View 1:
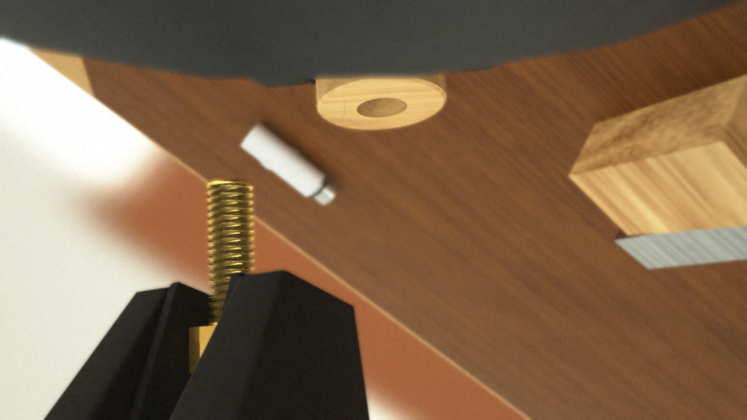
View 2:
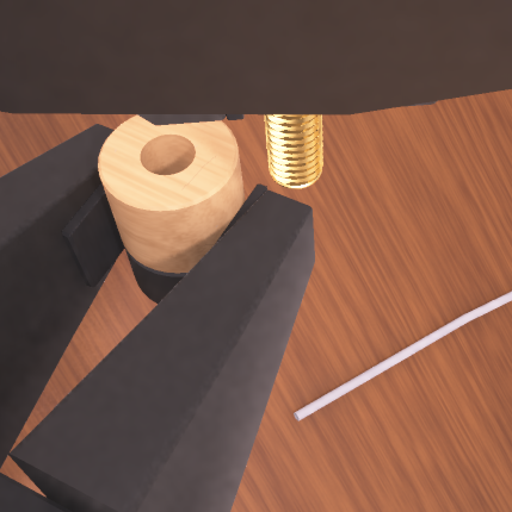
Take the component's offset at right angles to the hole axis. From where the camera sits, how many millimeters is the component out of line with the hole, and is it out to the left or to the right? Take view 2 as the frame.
14.7 mm, to the right

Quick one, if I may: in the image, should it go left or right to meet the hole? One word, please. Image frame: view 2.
left

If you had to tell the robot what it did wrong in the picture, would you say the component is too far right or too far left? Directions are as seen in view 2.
I'd say it's too far right.

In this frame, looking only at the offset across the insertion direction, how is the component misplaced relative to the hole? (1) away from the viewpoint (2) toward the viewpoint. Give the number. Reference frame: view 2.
2

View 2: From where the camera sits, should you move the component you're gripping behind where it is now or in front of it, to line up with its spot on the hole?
Behind

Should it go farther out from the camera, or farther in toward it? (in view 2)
Farther out from the camera, 14.9 mm.
